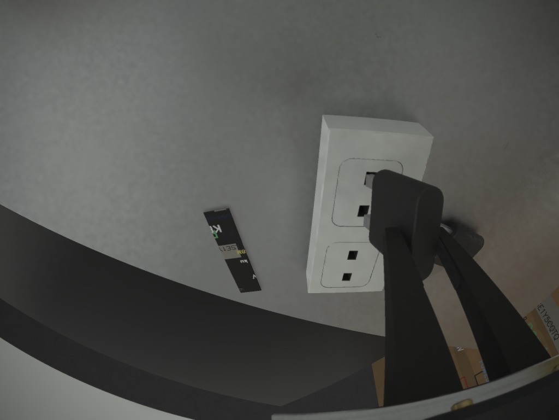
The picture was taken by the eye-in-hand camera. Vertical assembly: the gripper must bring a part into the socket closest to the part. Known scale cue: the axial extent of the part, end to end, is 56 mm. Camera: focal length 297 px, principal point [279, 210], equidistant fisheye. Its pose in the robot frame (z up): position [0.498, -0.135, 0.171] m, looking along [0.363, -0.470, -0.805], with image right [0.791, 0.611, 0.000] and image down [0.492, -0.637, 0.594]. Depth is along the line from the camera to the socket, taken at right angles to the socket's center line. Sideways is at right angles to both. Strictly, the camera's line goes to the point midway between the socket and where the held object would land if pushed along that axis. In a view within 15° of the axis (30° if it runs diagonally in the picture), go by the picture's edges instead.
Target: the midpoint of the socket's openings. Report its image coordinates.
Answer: [366, 195]

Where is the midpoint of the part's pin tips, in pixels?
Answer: [367, 200]

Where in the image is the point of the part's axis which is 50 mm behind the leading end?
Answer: [418, 232]

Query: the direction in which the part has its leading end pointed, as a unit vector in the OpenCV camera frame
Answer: [-0.14, -0.28, 0.95]

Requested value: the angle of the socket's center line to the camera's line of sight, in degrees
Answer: 37.1°

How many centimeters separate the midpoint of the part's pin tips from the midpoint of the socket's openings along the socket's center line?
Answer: 0.79 cm

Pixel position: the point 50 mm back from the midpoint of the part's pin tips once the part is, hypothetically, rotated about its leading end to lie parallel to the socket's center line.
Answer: [394, 269]

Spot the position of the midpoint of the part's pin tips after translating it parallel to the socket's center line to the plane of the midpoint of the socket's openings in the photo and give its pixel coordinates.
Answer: [364, 192]

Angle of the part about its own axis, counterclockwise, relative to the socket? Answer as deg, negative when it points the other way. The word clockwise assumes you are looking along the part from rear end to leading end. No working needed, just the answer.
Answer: 1.2

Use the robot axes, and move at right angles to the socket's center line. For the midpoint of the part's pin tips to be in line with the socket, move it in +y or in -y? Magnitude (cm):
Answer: -y, 0.07 cm

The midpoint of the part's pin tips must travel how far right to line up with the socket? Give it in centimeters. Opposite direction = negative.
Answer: 0.05

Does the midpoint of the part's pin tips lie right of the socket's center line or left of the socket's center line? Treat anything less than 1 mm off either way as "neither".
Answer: neither

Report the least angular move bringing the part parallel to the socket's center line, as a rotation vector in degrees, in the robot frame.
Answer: [21, 6, 0]

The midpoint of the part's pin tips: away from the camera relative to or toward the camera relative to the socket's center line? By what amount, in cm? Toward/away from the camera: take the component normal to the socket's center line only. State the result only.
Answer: Toward, 0.28 cm

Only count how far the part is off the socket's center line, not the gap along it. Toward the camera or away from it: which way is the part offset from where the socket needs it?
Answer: Toward

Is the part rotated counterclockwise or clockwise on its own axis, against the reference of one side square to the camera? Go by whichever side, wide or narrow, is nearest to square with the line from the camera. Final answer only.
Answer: Counterclockwise

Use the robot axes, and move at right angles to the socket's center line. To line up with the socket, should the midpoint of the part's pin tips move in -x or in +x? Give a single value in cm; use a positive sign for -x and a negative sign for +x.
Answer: -0.28

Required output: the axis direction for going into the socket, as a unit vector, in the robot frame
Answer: [0.00, 0.00, -1.00]

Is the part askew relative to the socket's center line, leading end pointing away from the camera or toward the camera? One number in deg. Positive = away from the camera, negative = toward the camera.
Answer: 13.9

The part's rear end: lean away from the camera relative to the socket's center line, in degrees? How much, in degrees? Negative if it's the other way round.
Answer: -13.9
